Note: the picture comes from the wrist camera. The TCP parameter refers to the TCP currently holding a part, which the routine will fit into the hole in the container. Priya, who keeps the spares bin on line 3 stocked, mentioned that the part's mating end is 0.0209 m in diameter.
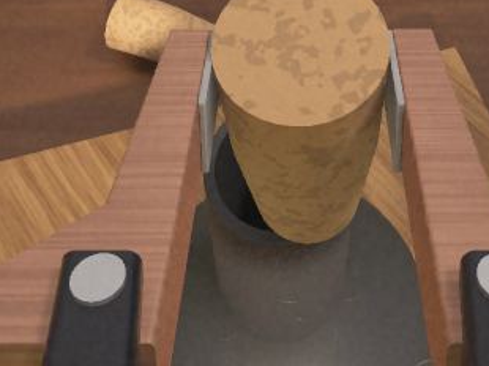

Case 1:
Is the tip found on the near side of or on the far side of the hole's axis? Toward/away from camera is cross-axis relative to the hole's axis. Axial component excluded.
Near side
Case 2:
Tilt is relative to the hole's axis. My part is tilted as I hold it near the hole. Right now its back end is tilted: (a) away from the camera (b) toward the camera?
b
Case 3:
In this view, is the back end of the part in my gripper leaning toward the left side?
Yes
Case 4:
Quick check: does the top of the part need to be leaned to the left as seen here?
No.
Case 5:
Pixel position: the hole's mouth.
(278, 165)
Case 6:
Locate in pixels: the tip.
(307, 188)
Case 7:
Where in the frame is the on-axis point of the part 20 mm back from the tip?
(304, 121)
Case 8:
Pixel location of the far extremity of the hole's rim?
(278, 107)
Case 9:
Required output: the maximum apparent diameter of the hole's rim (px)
128 px
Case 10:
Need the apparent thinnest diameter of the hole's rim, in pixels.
123 px
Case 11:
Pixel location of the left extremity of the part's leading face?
(255, 189)
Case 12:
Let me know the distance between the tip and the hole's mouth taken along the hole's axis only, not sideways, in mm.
8.3 mm
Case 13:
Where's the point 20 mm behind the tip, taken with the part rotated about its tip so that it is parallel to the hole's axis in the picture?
(308, 115)
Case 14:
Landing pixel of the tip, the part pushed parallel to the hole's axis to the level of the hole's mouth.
(307, 214)
